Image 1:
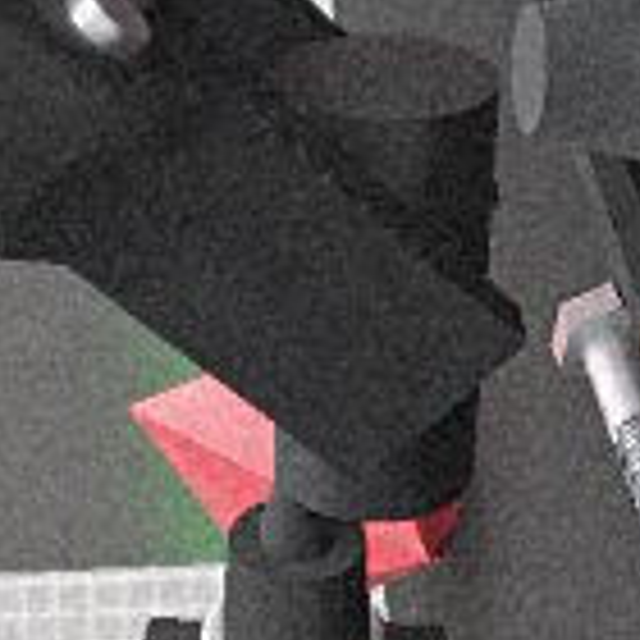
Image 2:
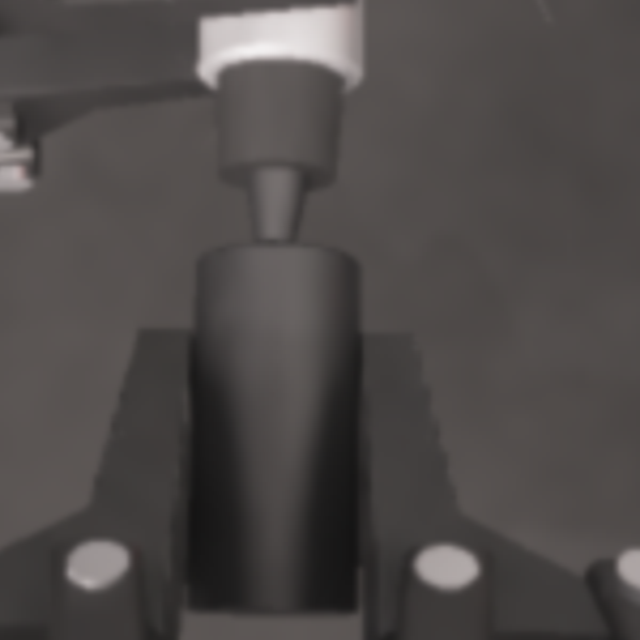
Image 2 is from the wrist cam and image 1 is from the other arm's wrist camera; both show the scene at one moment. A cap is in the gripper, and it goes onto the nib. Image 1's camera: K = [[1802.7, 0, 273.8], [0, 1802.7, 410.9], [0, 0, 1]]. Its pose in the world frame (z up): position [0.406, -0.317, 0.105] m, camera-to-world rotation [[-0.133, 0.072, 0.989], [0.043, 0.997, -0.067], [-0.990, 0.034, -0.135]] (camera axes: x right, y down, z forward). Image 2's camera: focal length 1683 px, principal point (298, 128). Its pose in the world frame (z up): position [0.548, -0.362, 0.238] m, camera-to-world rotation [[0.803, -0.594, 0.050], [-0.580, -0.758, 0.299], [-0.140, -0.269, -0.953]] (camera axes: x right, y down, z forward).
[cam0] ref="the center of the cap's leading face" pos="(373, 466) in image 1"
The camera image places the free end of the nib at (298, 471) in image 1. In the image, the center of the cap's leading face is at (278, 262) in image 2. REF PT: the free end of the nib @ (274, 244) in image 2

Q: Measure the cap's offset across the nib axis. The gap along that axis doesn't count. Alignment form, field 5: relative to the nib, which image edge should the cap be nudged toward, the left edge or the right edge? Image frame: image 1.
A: Left edge
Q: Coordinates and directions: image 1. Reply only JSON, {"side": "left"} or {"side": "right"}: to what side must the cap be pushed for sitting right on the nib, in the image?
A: {"side": "left"}
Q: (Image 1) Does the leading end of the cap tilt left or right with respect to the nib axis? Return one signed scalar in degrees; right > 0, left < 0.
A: 1
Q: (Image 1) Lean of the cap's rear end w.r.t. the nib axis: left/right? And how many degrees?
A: left, 1°
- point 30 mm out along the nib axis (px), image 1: (305, 121)
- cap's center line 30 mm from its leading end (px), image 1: (384, 114)
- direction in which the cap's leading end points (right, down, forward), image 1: [0.00, 0.84, 0.54]
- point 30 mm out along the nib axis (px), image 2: (263, 572)
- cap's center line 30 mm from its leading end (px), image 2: (272, 579)
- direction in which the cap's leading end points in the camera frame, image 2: [0.01, -0.95, 0.32]
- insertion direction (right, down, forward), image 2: [0.03, -0.95, 0.30]
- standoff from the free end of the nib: 0.3 mm
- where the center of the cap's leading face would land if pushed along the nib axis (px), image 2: (278, 259)
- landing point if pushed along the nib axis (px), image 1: (373, 470)
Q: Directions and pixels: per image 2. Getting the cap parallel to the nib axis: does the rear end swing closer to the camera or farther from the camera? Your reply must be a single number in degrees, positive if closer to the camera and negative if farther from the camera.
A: -1
